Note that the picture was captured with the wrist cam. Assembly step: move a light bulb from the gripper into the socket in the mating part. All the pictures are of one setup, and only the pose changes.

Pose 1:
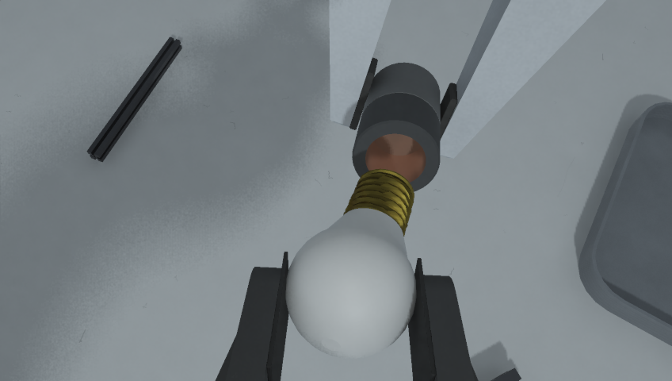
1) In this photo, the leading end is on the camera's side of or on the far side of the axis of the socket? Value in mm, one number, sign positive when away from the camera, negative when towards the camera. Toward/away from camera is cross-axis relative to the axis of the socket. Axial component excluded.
1.4
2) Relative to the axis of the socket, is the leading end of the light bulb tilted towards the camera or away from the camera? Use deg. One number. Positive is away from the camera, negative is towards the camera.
-5
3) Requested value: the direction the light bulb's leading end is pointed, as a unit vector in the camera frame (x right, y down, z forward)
[0.30, -0.63, 0.72]

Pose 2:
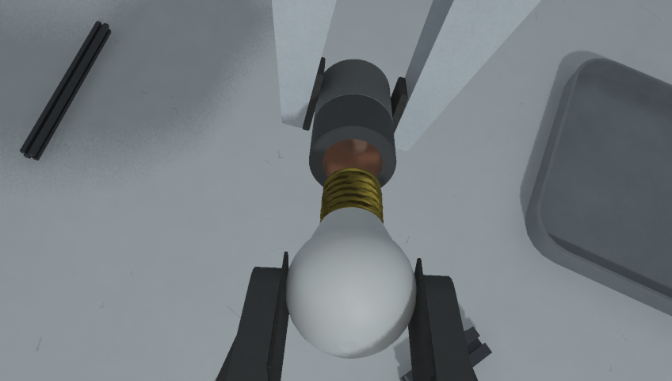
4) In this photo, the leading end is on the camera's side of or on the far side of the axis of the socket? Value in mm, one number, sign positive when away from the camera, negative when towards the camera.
0.3
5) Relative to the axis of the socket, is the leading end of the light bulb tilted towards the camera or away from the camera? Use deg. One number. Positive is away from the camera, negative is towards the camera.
0
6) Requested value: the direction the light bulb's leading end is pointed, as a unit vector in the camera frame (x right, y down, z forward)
[0.03, -0.65, 0.76]

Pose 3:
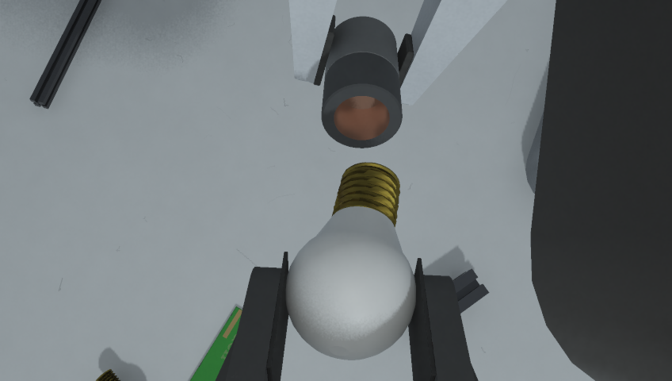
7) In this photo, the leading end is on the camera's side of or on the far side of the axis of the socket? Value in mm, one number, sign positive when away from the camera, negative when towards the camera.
-1.5
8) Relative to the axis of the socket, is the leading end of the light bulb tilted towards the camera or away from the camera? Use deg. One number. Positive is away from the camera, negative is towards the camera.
1
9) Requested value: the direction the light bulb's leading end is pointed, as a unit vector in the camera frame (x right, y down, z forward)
[0.18, -0.71, 0.68]

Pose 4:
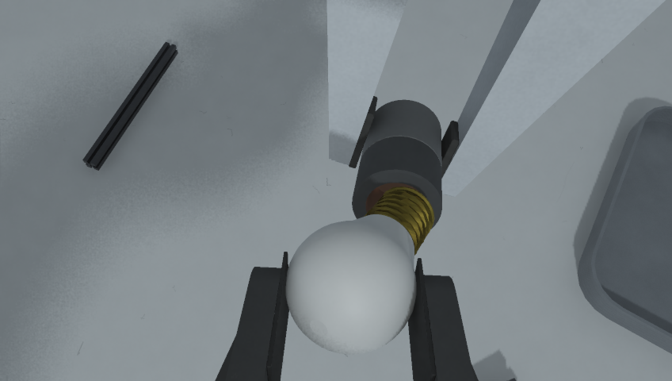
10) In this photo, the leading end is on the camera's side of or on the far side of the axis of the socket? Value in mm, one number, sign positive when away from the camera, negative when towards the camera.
-1.2
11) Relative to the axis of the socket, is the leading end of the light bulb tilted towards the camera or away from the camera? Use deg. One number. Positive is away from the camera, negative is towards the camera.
7
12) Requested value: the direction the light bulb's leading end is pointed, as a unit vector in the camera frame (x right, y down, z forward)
[0.47, -0.45, 0.76]

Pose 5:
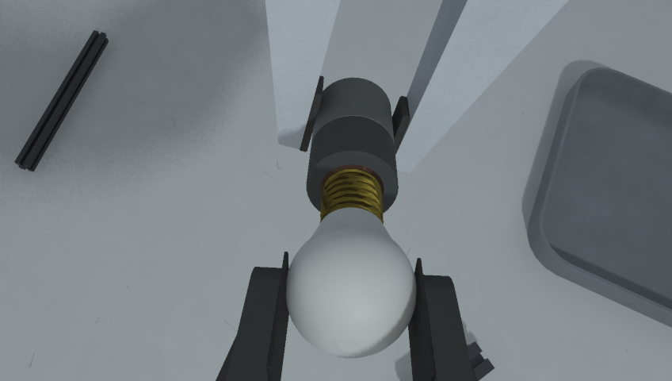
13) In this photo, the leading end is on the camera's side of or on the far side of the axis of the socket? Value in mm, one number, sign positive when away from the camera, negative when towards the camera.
0.0
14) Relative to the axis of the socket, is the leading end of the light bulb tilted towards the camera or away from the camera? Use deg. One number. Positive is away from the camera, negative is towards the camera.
0
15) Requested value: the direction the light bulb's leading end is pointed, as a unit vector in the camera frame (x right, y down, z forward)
[0.03, -0.64, 0.77]

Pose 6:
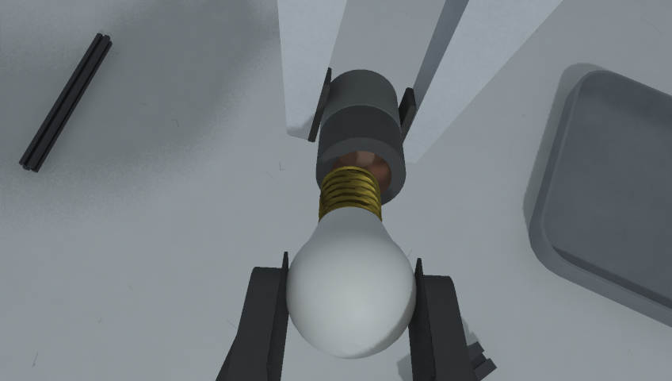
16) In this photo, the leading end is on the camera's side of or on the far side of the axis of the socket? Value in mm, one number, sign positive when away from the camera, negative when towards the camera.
-0.1
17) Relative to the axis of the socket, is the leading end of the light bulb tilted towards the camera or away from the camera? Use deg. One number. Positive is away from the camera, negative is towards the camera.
-3
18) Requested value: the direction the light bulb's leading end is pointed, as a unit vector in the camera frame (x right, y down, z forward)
[0.02, -0.67, 0.75]

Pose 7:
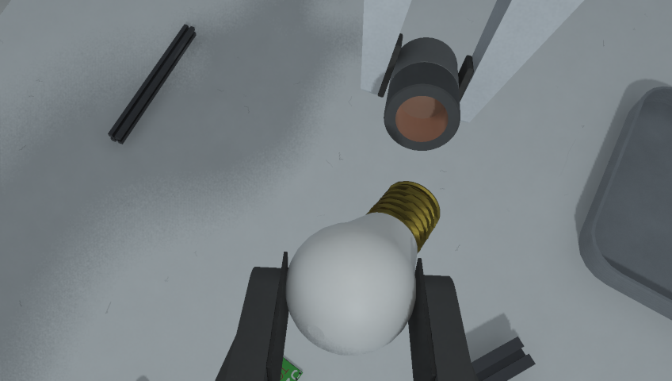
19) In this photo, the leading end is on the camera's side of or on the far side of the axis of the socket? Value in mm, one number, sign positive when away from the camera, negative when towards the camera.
1.4
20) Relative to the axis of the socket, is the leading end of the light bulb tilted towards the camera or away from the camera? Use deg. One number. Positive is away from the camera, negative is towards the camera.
2
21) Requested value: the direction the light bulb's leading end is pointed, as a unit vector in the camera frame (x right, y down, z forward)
[0.51, -0.51, 0.70]
